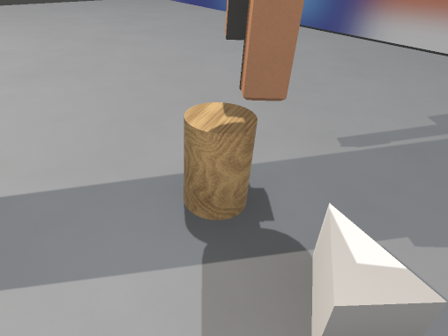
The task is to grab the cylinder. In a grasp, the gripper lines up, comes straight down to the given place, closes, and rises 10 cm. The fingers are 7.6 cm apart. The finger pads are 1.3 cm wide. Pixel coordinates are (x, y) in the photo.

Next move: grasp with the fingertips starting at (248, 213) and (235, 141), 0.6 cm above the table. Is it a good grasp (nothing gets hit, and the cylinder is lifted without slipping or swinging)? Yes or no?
No
